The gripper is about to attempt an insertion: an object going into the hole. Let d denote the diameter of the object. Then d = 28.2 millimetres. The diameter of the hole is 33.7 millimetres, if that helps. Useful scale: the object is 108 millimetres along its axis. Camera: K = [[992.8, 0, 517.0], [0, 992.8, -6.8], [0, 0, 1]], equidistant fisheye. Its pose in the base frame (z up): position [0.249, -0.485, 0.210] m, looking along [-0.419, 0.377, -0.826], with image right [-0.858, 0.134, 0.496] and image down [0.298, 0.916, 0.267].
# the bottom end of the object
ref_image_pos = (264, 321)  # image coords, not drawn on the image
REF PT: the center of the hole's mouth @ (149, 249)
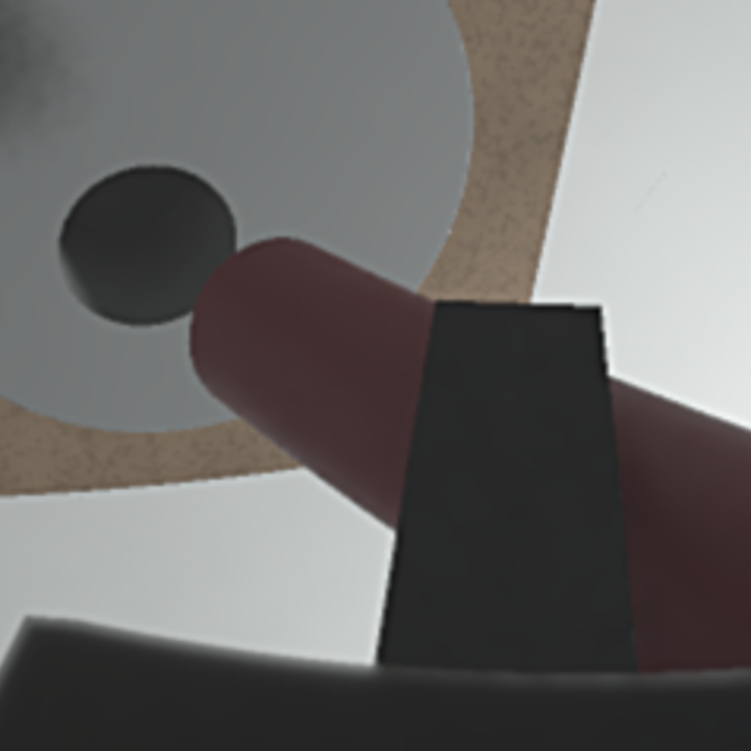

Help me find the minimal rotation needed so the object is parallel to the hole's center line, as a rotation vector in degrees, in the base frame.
[-6, 17, 0]

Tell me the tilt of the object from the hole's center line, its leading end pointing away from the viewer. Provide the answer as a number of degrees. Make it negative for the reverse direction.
5

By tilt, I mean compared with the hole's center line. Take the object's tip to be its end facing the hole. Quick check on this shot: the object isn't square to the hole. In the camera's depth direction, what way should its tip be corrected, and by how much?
Toward the camera, 5°

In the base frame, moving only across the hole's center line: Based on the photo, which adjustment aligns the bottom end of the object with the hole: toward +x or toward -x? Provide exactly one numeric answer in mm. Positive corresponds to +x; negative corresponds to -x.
13

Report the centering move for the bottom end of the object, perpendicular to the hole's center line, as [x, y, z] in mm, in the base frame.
[12.5, 2.3, 0.0]

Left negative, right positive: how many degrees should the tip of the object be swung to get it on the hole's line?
17°

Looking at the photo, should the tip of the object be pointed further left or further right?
It should be pointed further right.

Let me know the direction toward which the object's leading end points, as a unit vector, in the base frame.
[0.29, 0.11, -0.95]

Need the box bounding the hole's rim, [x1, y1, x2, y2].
[58, 165, 237, 326]

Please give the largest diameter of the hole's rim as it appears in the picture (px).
181

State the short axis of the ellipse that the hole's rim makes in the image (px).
159

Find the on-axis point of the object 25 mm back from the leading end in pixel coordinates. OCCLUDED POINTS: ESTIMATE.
(362, 381)

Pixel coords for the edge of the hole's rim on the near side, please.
(114, 172)

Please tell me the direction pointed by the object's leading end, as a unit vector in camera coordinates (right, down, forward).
[-0.70, -0.07, 0.71]

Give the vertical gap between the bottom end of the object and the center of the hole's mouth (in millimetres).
36

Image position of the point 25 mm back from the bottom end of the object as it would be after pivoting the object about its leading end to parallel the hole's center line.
(321, 421)

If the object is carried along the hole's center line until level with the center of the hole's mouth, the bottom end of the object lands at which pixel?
(208, 215)
